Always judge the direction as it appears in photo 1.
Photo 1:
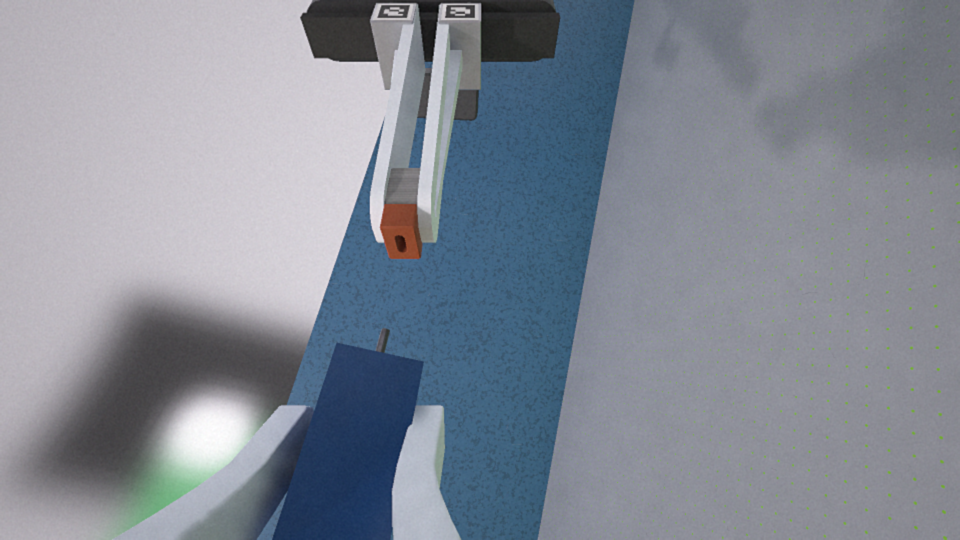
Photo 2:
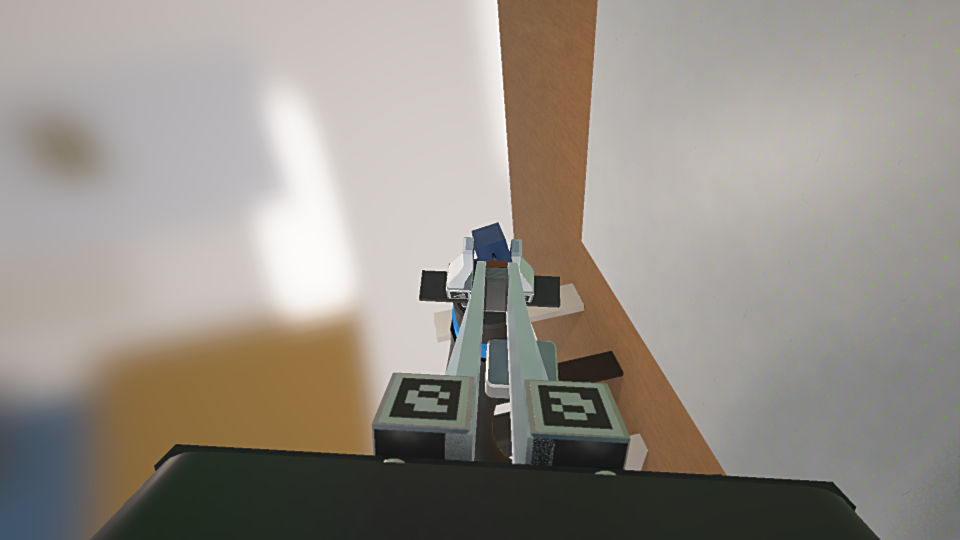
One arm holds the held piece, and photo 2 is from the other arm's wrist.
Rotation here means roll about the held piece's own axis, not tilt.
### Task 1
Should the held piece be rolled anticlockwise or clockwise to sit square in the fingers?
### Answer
Anticlockwise
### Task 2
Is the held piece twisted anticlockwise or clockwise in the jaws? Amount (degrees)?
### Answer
Clockwise, 19°
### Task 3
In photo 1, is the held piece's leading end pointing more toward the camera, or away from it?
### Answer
Away
